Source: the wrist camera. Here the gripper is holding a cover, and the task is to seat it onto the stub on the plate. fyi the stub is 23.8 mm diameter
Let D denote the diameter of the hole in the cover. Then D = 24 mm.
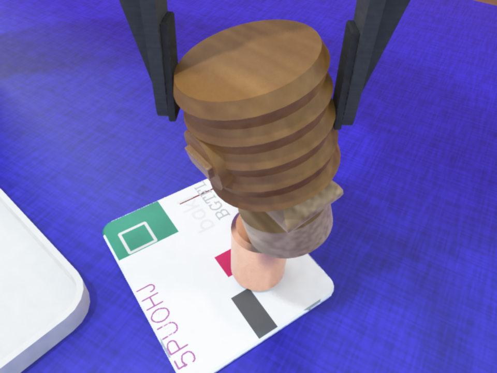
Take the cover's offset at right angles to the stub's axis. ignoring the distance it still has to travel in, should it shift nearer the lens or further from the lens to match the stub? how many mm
further from the lens, 3.9 mm

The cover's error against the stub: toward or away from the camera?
Toward

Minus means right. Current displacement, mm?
-10.2 mm

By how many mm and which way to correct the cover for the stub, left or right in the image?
10.2 mm left

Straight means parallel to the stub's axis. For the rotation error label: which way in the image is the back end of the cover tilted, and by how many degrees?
Left, 15°
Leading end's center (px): (289, 222)
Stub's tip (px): (261, 224)
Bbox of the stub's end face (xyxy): [235, 205, 286, 246]
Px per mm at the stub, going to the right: 2.6
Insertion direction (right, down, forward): [-0.03, 0.68, 0.73]
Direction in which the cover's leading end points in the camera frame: [0.23, 0.68, 0.69]
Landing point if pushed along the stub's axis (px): (286, 236)
